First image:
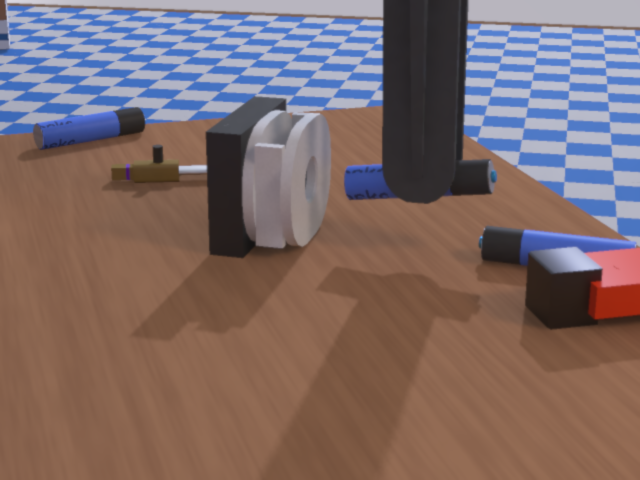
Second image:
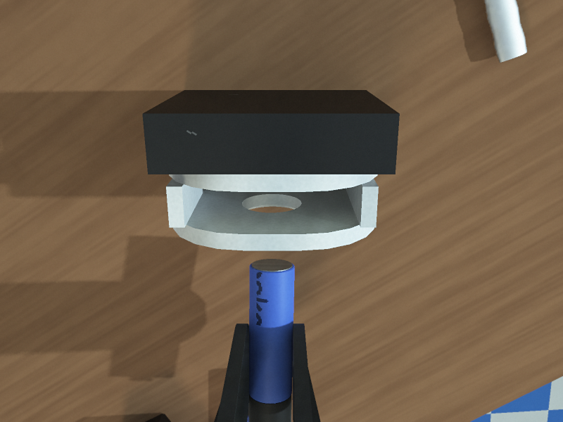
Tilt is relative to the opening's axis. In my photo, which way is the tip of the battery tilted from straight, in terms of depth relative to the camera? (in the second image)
Away from the camera
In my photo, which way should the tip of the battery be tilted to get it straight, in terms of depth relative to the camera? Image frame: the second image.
Toward the camera
